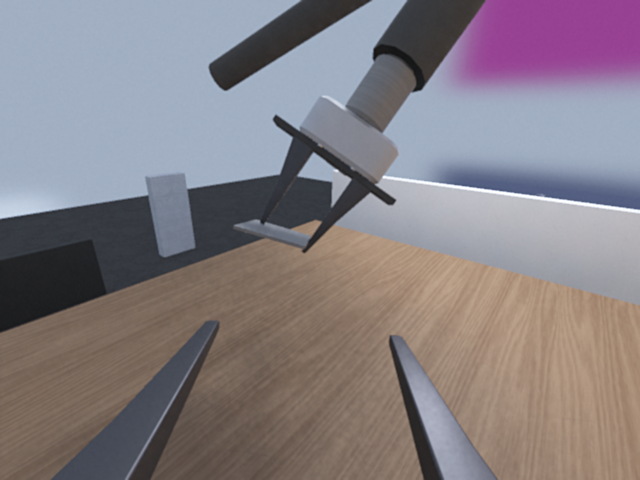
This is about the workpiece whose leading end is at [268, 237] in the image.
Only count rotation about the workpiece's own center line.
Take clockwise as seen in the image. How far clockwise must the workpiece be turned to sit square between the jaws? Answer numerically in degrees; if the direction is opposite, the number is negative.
19
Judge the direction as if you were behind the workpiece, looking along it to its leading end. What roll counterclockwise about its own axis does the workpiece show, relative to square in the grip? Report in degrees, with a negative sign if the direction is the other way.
-19
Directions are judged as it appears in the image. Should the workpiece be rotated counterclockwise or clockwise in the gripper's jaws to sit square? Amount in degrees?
19° clockwise
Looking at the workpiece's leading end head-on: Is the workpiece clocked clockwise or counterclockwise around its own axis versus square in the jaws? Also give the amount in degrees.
19° counterclockwise
